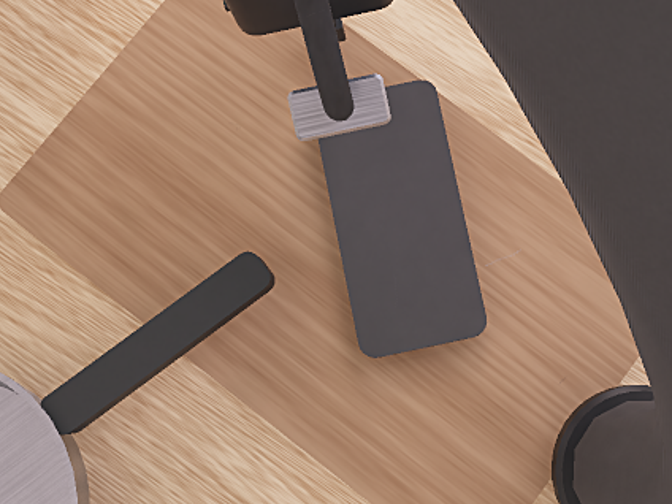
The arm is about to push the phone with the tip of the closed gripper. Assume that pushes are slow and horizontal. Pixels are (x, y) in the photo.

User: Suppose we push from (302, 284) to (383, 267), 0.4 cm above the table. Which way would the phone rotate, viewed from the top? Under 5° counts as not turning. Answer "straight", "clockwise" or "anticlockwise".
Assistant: anticlockwise
